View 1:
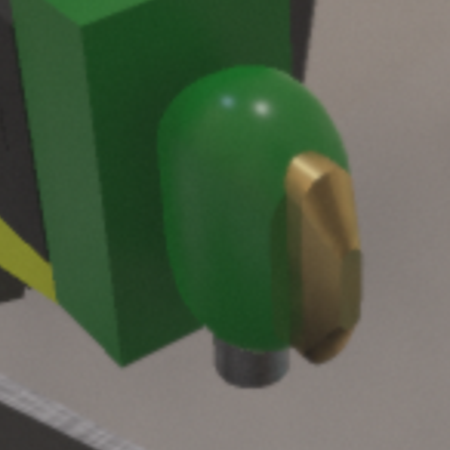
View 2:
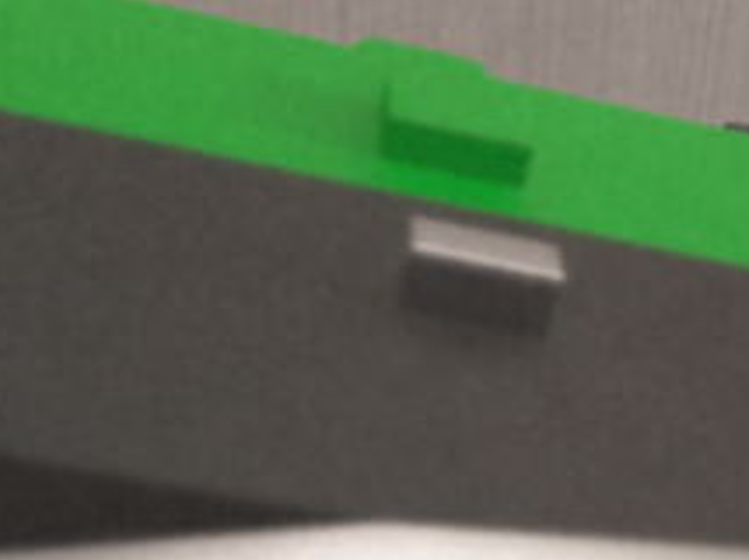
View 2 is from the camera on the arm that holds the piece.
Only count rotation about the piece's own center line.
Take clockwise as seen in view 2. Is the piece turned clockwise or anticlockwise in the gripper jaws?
clockwise
